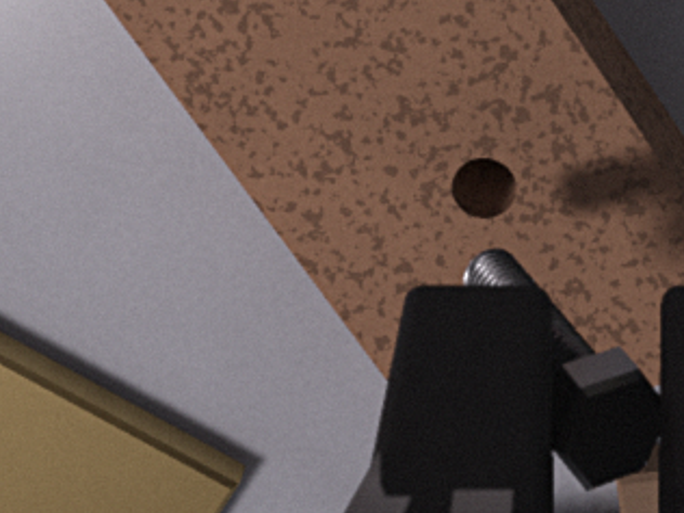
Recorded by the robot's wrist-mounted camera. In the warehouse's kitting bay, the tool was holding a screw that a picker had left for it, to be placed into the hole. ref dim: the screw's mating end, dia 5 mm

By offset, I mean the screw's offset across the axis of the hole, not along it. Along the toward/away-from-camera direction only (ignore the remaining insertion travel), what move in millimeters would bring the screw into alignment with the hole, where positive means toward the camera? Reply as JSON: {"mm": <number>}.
{"mm": 2.2}
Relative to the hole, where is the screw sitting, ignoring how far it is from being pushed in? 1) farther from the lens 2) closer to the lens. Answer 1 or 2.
1
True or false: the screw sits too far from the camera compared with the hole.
True
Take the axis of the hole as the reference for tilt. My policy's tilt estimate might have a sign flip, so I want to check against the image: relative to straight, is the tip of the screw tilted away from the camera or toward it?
The tip is tilted away from the camera.
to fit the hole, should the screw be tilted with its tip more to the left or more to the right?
right
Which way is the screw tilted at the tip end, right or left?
Left
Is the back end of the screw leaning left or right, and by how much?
Right, 25°
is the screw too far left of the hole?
no
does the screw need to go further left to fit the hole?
yes
